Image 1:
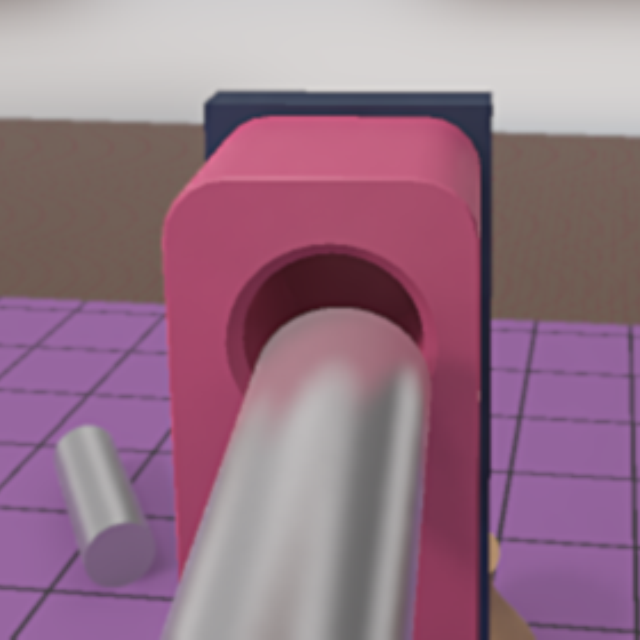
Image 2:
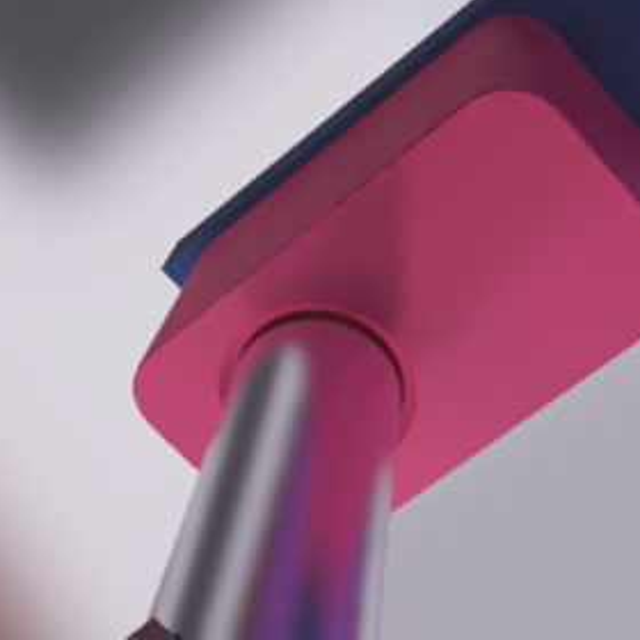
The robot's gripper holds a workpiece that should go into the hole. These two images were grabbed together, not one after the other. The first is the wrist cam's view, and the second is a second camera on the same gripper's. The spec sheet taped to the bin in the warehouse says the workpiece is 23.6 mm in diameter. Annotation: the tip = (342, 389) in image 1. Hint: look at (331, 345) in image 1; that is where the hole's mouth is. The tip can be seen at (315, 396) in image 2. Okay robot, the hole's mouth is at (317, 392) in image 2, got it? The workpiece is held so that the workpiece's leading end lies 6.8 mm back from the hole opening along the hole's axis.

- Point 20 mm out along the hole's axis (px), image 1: (312, 409)
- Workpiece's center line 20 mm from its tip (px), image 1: (324, 473)
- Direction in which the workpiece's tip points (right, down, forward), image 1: [0.00, -0.27, 0.96]
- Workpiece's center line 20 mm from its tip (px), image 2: (297, 480)
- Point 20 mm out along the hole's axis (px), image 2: (291, 478)
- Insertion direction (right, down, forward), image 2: [0.06, -0.32, 0.94]
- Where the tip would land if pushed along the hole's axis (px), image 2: (323, 370)
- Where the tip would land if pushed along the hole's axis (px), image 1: (348, 367)
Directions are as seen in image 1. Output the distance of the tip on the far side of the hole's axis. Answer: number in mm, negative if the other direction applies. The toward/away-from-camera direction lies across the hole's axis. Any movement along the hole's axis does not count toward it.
3
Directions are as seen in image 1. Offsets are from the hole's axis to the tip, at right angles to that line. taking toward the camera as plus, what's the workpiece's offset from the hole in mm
-3 mm
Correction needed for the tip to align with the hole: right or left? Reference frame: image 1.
Left
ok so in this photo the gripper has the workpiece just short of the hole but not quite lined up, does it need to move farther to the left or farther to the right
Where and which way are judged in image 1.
farther to the left
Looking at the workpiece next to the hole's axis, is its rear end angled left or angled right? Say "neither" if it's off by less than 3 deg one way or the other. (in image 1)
neither
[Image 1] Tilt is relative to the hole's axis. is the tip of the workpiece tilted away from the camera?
no
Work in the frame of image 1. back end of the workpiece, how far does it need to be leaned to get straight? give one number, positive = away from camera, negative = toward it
-4°
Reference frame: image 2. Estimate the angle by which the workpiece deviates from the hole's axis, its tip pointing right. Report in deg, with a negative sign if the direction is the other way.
-2
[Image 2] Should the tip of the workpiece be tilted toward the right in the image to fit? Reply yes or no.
yes
